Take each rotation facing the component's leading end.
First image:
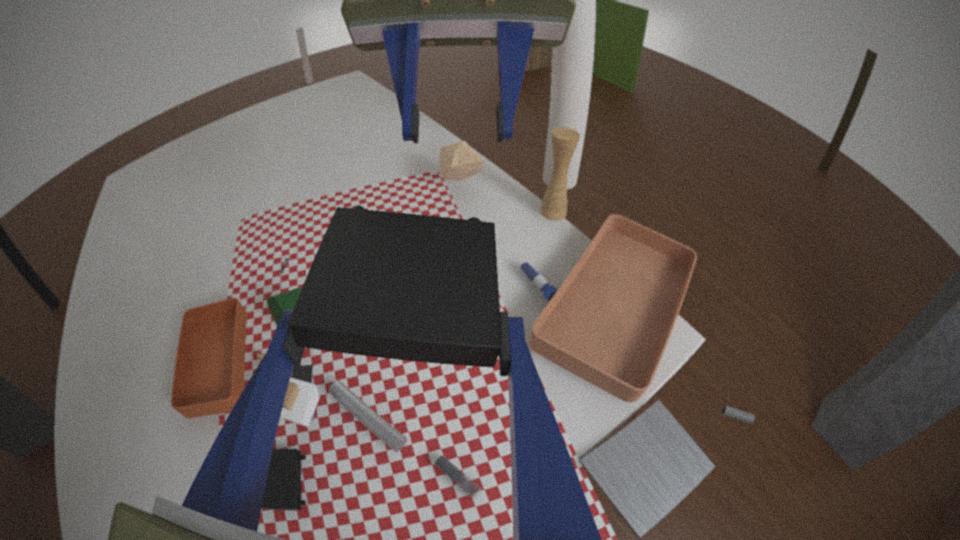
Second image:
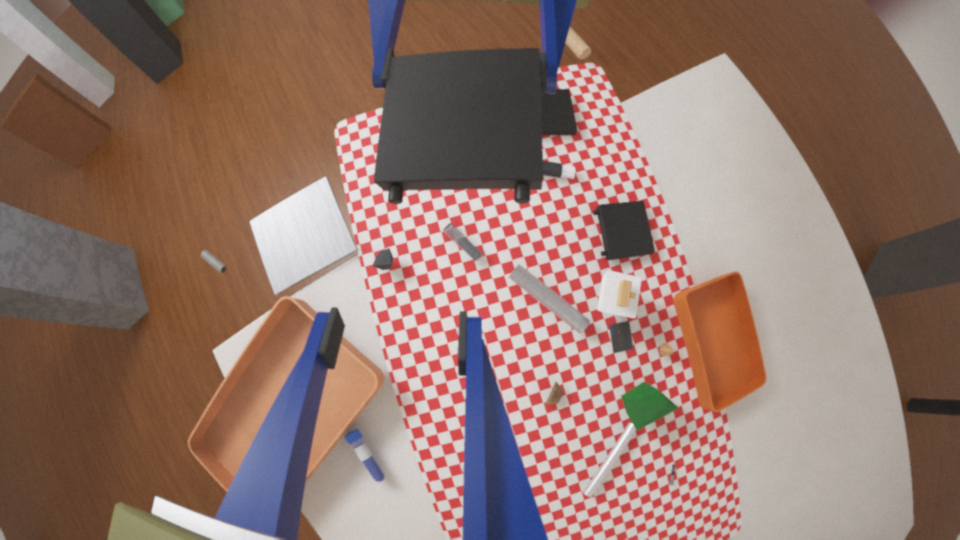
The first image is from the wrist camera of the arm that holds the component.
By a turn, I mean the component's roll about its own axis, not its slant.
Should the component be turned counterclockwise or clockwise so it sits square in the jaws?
Clockwise
